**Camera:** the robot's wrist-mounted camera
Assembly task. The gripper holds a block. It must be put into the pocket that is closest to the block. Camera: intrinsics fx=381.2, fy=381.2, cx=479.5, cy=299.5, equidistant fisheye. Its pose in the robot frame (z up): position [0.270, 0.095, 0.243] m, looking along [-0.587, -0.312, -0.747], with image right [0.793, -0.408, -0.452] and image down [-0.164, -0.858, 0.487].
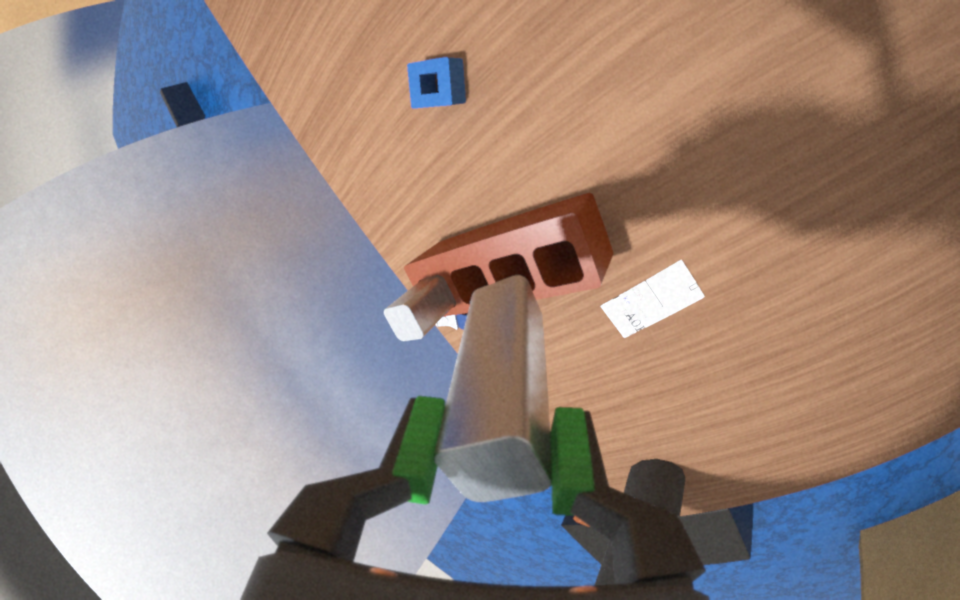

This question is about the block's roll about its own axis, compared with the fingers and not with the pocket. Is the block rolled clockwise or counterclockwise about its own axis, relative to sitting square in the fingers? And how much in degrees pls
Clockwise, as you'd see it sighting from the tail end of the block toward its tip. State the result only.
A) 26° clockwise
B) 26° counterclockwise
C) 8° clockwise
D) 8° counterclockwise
B
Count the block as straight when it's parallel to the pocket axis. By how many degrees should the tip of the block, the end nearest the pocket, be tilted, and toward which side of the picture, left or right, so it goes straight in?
21° to the right
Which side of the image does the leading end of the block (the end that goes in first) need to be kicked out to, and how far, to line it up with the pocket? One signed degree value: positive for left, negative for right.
-21°
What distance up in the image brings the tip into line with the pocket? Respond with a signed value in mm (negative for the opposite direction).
-9.4
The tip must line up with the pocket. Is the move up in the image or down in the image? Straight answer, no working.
Down
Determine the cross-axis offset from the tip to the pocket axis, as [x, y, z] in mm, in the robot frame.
[-0.7, -10.2, 0.0]
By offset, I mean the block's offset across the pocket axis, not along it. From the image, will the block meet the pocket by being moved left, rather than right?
No
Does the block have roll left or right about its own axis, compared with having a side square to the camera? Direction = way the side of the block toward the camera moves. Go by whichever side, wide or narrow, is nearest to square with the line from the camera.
Left
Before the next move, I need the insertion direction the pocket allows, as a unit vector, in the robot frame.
[0.00, 0.00, -1.00]
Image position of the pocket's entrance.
(558, 264)
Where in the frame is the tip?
(507, 306)
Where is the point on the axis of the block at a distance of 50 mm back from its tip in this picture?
(501, 382)
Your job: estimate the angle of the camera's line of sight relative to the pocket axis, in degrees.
30°
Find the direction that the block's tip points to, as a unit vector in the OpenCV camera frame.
[0.10, -0.48, 0.87]
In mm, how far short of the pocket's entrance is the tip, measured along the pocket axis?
67.0 mm
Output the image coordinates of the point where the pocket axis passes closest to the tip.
(514, 326)
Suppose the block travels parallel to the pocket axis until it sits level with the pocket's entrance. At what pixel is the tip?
(553, 248)
